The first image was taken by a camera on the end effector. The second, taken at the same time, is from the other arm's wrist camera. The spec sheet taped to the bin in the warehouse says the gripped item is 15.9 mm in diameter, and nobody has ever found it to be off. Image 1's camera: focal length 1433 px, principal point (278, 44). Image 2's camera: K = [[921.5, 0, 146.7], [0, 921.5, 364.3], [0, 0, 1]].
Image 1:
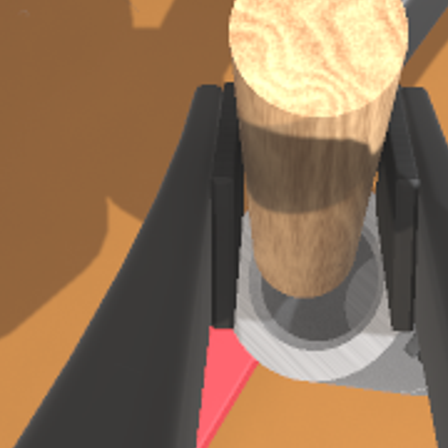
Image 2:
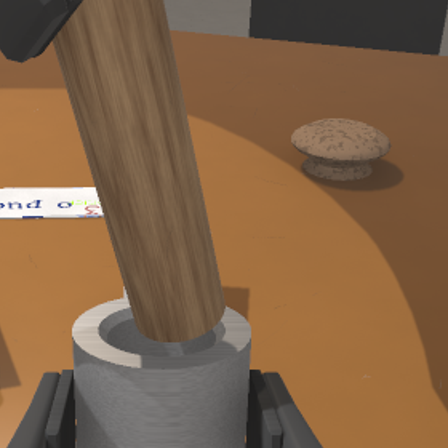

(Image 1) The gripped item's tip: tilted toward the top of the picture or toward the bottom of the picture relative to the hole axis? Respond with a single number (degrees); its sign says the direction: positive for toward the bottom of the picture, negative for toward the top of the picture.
10

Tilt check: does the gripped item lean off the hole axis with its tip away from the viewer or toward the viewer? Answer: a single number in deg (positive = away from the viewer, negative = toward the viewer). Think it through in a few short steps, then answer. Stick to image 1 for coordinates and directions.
Tip at (304, 246)
50 mm back along its center line: (309, 167)
If it were straight, that would be at (171, 193)
The difference has a component of 110.4 px toward the viewer
At about 7.51 px/mm, that's 110.4 / 7.51 = 14.7 mm
Its rear end leans asin(14.7 / 50) = 17° that way, so its tip points away from the viewer
Final answer: 17

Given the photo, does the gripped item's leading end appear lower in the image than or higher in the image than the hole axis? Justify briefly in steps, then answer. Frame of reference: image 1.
Tip at (304, 246), hole at (315, 277)
Gap along the axis ≈ 4.6 mm
Pushed straight in, it lands at (314, 250)
Its miss has a component of 24.9 px toward the top of the picture
Scale that way ≈ 6.44 px/mm
Offset = 24.9 / 6.44 = 3.9 mm
Final answer: higher

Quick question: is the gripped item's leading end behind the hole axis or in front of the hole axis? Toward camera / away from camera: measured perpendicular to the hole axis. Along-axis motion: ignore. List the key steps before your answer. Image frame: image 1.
Image 1: tip at (304, 246), hole at (315, 277)
Image 2: tip at (179, 311), hole at (161, 328)
Let g be the gap along the axis, d the offset away from image 1's camera, and s the offset downward in image 1
s ≈ -3.9 mm
In image 1 it looks 3.1 mm out along the axis: 0.34 g + 0.94 d + 0.02 s = 3.1
In image 2 it looks 3.0 mm out along the axis: 0.91 g + 0.16 d + 0.38 s = 3.0
Solving: g = 4.6 mm, d = 1.7 mm
Final answer: behind
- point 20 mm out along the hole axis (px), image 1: (271, 261)
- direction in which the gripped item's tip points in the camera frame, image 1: [0.00, 0.32, 0.95]
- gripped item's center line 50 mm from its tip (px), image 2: (110, 33)
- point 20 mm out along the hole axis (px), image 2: (162, 219)
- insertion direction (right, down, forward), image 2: [0.00, 0.89, 0.45]
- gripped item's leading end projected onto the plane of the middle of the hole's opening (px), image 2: (179, 335)
